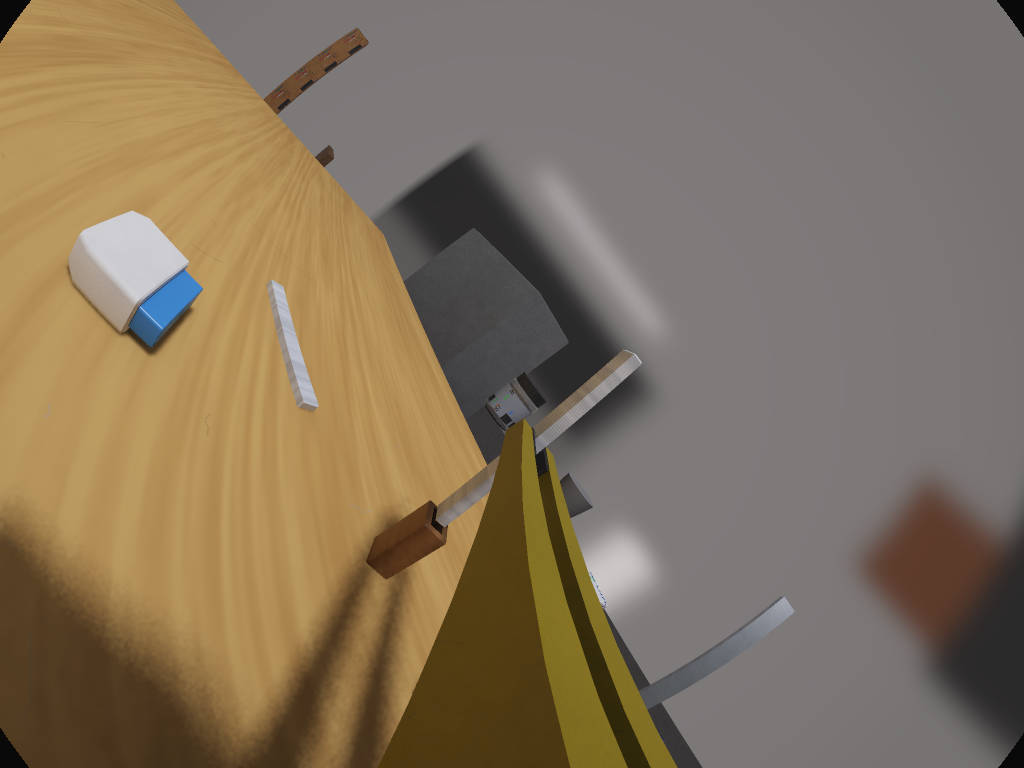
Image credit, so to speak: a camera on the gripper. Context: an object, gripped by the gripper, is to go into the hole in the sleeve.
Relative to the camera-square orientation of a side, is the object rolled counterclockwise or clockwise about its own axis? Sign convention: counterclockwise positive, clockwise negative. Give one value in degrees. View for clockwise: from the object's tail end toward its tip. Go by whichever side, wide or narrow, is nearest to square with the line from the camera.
21
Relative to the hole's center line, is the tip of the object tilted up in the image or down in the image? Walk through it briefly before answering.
Tip at (440, 516)
50 mm back along its center line: (573, 407)
If it were straight, that would be at (581, 418)
The difference has a component of 13.1 px up in the image
At about 3.68 px/mm, that's 13.1 / 3.68 = 3.6 mm
Its tail end leans asin(3.6 / 50) = 4° that way, so its tip points down in the image
So: down
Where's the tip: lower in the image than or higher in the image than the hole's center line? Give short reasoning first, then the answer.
Tip at (440, 516), hole at (438, 520)
Gap along the axis ≈ 1.2 mm
Pushed straight in, it lands at (437, 518)
Its miss has a component of 2.5 px up in the image
Scale that way ≈ 3.38 px/mm
Offset = 2.5 / 3.38 = 0.7 mm
So: higher
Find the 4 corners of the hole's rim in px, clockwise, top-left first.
(434, 507), (444, 517), (442, 535), (431, 524)
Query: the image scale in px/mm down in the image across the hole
3.4
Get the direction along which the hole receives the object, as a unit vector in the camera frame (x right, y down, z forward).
[-0.80, 0.59, 0.08]
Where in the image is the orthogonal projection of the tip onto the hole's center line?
(441, 518)
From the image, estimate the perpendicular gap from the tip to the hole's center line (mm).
0.8
